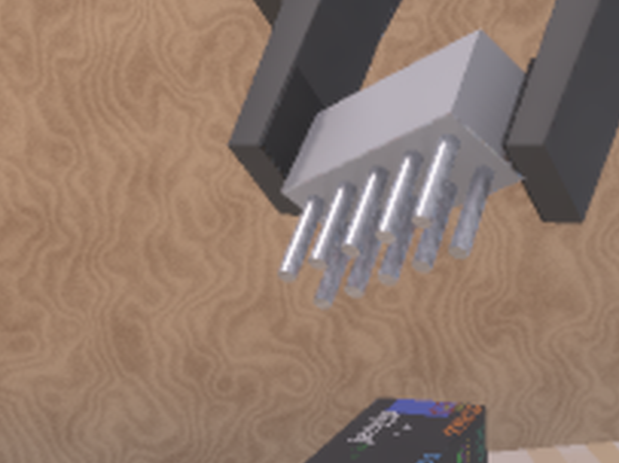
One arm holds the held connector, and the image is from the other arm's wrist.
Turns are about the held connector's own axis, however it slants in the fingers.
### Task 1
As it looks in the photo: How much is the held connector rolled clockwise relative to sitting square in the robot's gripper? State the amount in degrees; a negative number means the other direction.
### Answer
-23.6
